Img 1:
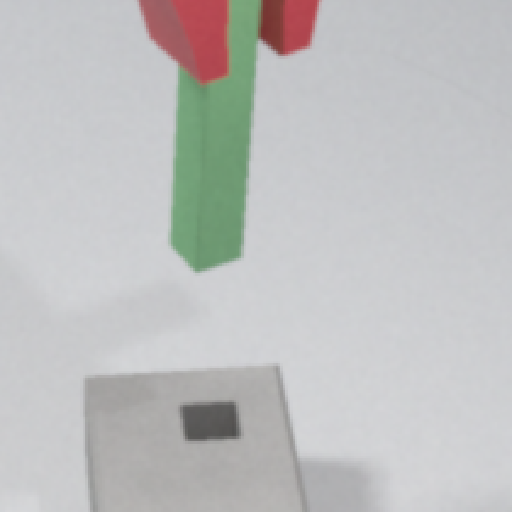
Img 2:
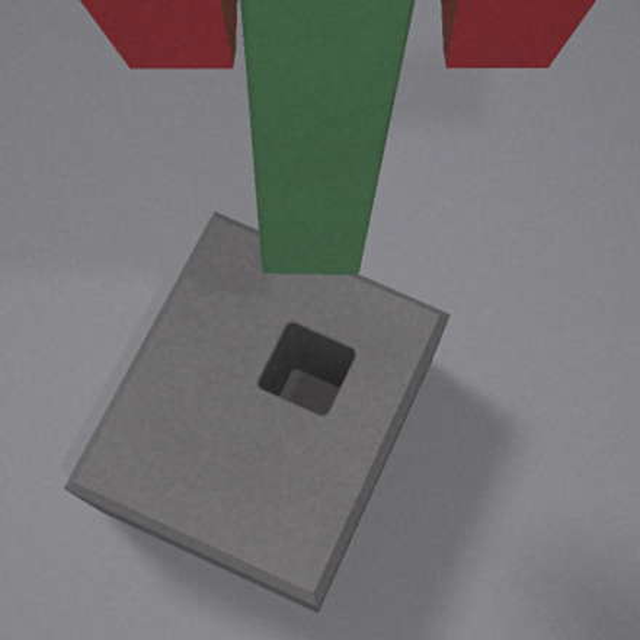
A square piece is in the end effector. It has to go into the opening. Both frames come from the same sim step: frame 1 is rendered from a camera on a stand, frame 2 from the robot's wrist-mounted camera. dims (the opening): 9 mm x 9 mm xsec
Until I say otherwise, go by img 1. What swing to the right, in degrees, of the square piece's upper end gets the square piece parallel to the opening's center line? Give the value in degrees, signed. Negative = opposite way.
-2
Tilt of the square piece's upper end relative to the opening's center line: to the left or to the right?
right
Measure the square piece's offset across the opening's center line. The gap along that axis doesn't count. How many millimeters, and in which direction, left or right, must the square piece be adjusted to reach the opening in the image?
1.1 mm, right
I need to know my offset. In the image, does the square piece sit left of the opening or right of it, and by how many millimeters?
Left of it, 1.1 mm
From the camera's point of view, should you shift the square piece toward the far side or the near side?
The near side
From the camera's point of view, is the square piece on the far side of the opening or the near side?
The far side
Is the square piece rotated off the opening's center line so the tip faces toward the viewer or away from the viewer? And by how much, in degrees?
away, 1°
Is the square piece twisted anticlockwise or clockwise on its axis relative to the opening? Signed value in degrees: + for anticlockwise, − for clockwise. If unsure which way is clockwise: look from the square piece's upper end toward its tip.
25
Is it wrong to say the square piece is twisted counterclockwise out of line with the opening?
No
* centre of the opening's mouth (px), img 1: [211, 420]
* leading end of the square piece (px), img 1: [205, 250]
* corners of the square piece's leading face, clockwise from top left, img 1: [168, 243], [215, 227], [243, 257], [196, 273]
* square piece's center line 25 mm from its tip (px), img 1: [214, 115]
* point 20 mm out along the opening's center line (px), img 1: [212, 322]
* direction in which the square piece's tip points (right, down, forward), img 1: [-0.07, 0.78, 0.62]
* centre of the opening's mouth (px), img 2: [307, 368]
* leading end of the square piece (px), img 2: [311, 228]
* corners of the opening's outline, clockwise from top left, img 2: [289, 319], [358, 350], [326, 417], [256, 385]
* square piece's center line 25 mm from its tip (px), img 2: [320, 61]
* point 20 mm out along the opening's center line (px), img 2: [305, 308]
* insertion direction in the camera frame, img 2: [-0.04, 0.26, 0.97]
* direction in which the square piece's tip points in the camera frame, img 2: [-0.07, 0.23, 0.97]
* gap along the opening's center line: 31.6 mm
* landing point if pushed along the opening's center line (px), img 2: [312, 343]
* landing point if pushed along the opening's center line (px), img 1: [204, 408]
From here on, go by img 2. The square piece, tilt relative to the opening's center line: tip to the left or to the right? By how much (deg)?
left, 2°
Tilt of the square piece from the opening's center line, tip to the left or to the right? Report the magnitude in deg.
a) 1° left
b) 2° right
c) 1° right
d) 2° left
d
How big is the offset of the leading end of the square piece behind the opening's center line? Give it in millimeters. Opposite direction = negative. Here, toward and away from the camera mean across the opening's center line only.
3.1
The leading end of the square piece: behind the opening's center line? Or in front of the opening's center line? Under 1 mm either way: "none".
behind
